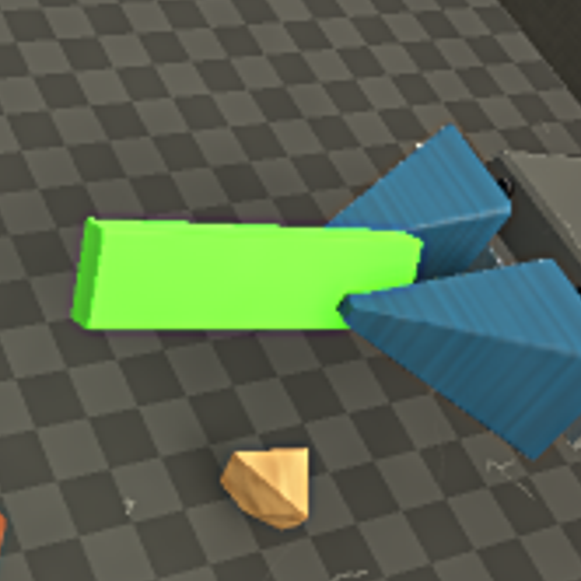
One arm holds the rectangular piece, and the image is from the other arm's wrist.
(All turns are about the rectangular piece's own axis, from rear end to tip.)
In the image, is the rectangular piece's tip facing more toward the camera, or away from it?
Toward
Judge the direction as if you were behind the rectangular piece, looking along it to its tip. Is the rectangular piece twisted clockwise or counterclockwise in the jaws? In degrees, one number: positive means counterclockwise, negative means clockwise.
-29
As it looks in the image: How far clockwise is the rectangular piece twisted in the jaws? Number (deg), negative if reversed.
-29
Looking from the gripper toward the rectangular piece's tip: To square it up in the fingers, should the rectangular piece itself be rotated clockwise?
No
